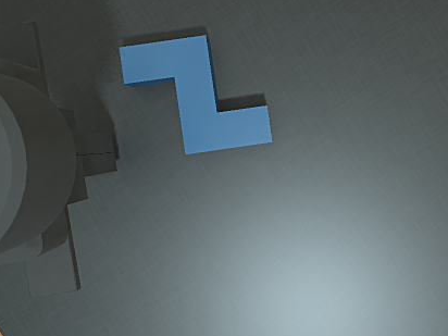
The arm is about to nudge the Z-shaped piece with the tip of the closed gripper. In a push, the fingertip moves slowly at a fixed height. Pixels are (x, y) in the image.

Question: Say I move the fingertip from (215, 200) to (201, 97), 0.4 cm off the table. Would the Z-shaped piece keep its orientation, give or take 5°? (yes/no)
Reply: yes

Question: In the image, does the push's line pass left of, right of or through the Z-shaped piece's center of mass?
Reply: Through it

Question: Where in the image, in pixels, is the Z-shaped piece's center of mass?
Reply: (198, 96)

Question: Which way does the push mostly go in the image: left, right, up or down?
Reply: up
